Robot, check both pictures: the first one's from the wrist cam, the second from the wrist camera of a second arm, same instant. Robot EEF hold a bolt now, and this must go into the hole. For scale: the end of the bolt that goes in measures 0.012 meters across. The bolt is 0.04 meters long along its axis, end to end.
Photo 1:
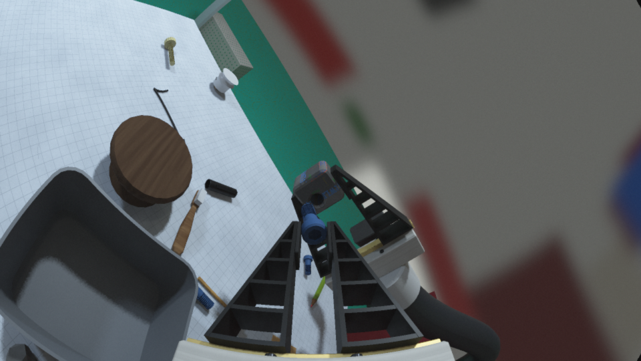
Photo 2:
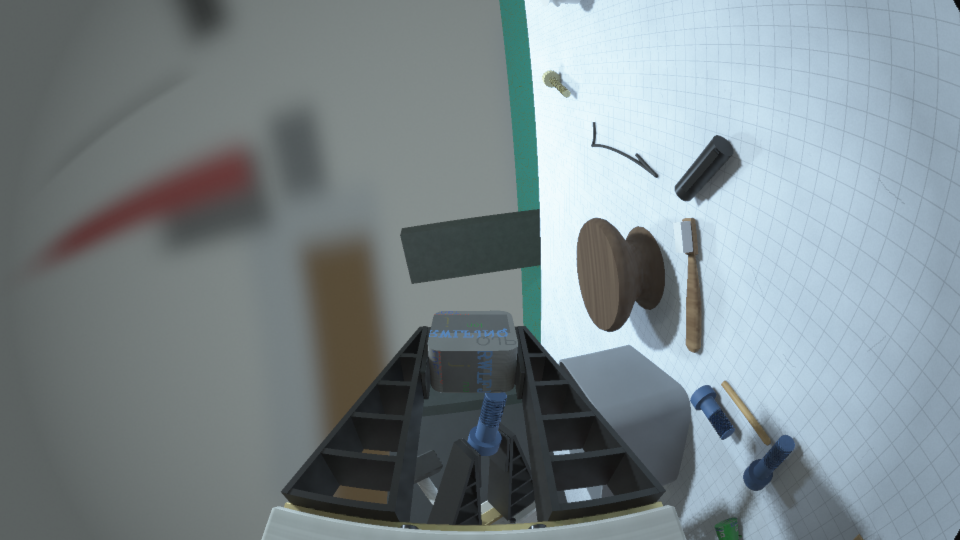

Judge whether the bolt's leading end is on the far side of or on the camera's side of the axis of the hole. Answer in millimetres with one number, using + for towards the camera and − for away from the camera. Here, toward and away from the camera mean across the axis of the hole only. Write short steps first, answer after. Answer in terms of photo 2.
Photo 2: tip at (496, 394), hole at (483, 377)
Photo 1: tip at (307, 209), hole at (317, 200)
Let g be the gap along the axis, d the offset away from photo 2's camera, and s the offset to the right in photo 2
s ≈ 6.7 mm
In photo 2 it looks 9.0 mm out along the axis: 0.78 g - 0.62 d + 0.02 s = 9.0
In photo 1 it looks -8.5 mm across the axis (right is positive): -0.62 d - 0.78 s = -8.5
Solving: g = 15.6 mm, d = 5.3 mm
So: -5.3
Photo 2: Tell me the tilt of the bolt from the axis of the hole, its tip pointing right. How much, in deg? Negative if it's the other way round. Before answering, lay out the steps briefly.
Tip at (496, 394)
30 mm back along its center line: (486, 434)
If it were straight, that would be at (494, 432)
The difference has a component of 8.3 px left
At about 1.76 px/mm, that's 8.3 / 1.76 = 4.7 mm
Its back end leans asin(4.7 / 30) = 9° that way, so its tip points right
So: 9
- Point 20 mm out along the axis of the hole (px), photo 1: (317, 211)
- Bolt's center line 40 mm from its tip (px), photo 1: (314, 235)
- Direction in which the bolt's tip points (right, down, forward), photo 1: [-0.17, -0.35, 0.92]
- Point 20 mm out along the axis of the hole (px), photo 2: (482, 407)
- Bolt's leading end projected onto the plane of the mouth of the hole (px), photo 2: (497, 371)
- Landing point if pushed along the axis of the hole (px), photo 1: (308, 200)
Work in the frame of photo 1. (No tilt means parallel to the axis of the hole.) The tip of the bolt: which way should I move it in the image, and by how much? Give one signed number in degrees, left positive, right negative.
-9°
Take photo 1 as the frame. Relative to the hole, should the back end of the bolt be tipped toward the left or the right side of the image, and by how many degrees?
Toward the left side, 9 degrees
